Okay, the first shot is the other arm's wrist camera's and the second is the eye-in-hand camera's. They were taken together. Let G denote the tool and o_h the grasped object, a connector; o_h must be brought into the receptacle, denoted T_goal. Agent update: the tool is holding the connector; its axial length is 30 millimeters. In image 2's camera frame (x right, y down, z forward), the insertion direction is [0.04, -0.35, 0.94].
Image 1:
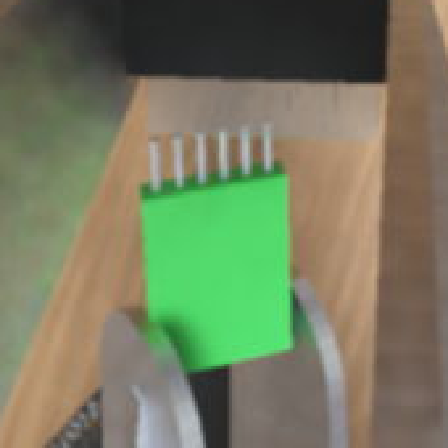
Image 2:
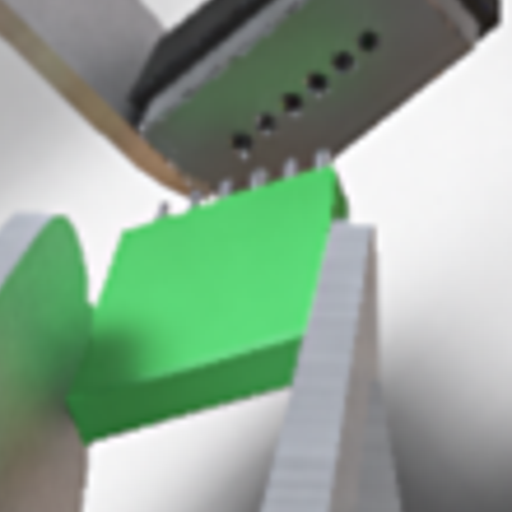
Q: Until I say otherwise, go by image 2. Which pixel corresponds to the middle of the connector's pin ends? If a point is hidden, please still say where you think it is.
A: (244, 181)
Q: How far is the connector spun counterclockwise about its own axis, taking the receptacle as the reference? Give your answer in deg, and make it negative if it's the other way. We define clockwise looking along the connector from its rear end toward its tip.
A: -21.8
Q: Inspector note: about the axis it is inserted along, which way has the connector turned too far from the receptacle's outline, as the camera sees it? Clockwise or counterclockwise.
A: clockwise
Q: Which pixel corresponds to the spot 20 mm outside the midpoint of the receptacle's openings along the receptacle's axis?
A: (279, 194)
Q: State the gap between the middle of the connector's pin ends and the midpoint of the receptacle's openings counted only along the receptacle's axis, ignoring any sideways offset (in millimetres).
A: 3.2
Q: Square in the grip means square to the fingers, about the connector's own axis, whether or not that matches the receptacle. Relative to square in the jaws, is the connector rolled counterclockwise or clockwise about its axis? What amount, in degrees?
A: 19.1° counterclockwise
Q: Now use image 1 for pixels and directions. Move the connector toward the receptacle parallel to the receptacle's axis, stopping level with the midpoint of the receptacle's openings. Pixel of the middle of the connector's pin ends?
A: (210, 103)
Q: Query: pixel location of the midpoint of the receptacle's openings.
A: (271, 113)
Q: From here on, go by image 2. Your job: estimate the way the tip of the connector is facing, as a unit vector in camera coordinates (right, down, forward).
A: [0.01, -0.38, 0.92]
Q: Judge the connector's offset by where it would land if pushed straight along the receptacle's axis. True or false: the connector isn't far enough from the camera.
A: False
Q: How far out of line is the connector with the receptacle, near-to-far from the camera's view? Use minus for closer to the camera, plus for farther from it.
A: +6.9 mm
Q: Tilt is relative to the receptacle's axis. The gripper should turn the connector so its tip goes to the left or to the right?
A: So the tip goes to the right.
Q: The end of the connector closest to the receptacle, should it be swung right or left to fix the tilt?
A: It should be swung right.
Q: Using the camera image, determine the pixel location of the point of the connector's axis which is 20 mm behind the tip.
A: (216, 307)
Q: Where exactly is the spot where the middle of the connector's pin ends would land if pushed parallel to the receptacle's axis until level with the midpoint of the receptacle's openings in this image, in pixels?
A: (248, 166)
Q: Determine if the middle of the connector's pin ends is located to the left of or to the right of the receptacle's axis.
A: Left
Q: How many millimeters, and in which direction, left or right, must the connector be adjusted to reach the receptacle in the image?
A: 2.6 mm, right
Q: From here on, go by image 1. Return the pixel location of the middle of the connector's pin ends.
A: (211, 129)
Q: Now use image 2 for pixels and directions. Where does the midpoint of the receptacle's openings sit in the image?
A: (304, 93)
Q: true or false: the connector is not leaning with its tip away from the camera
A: true
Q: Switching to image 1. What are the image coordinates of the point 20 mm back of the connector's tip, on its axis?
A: (217, 282)
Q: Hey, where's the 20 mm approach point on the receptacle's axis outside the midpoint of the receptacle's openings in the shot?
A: (274, 275)
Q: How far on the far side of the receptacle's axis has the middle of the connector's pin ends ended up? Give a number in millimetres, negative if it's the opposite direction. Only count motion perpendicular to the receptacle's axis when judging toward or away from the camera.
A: 3.2
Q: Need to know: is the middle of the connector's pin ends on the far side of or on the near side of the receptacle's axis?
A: Far side
